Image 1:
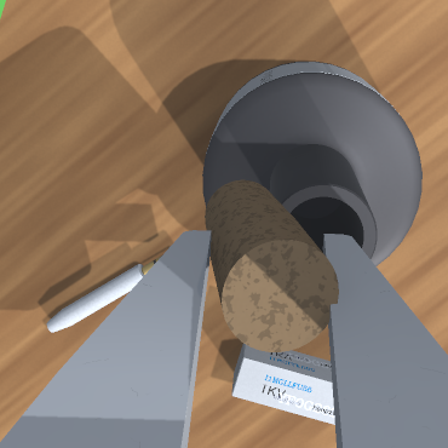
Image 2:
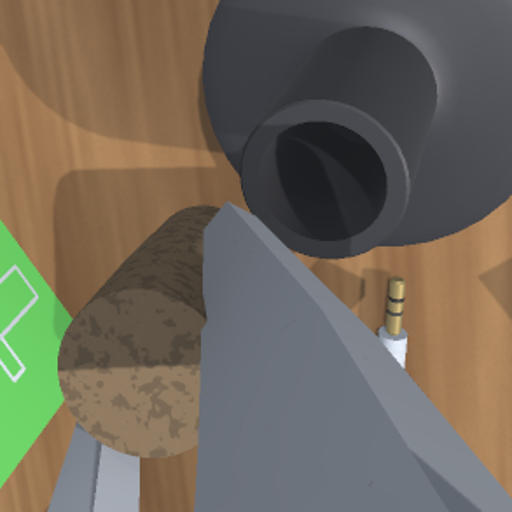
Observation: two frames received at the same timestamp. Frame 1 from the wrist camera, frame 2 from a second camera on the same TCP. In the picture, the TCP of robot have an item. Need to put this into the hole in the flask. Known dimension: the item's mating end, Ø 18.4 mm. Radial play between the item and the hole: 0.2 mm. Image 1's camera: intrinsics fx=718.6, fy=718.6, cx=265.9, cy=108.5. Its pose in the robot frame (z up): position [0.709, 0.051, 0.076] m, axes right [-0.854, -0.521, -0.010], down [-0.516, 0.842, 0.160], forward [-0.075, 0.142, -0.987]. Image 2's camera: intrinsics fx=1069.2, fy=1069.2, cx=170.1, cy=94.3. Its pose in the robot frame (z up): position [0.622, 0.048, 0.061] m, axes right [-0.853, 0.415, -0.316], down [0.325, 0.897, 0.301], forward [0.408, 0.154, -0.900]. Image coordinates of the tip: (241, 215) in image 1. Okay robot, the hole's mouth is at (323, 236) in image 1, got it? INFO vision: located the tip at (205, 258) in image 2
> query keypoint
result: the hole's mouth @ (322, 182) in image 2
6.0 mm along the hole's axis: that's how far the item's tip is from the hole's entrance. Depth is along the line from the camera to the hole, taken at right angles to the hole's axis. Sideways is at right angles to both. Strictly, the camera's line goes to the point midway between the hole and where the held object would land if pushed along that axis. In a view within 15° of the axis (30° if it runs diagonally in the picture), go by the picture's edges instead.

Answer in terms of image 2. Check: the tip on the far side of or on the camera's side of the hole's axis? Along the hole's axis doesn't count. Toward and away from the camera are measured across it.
far side
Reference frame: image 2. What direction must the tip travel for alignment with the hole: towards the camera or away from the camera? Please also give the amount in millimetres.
towards, 17.4 mm
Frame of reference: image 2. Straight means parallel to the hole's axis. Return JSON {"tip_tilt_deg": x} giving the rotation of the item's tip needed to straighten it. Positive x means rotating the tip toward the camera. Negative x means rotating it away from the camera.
{"tip_tilt_deg": 11}
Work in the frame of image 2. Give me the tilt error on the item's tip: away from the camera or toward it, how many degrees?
Away from the camera, 11°
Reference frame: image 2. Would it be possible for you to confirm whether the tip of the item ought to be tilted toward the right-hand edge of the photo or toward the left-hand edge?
It ought to be tilted toward the right-hand edge.
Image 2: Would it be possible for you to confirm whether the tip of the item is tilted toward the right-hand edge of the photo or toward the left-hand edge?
It is tilted toward the left-hand edge.
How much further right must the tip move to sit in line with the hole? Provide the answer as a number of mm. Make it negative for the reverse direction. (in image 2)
9.0
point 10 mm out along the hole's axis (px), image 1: (326, 251)
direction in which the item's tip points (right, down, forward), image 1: [-0.19, -0.17, 0.97]
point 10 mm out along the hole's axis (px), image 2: (308, 209)
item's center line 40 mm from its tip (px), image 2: (146, 367)
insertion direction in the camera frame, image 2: [0.32, -0.30, 0.90]
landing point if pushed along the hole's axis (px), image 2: (216, 240)
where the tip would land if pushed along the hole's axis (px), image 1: (242, 207)
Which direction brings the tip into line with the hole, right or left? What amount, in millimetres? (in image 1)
right, 18.1 mm
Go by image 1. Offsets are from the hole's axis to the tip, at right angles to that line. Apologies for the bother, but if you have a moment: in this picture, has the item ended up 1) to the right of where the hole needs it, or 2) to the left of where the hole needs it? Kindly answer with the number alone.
2
